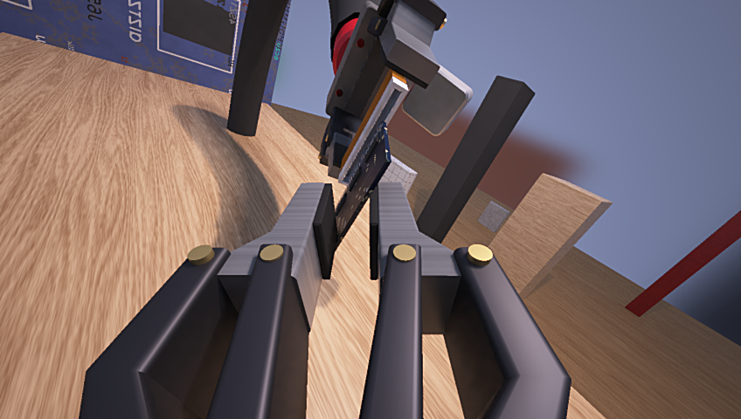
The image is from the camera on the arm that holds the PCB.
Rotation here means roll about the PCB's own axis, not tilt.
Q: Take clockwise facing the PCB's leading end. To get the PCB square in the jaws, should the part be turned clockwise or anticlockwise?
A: clockwise
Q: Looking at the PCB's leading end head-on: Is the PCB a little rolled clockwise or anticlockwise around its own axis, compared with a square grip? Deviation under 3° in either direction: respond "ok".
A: anticlockwise
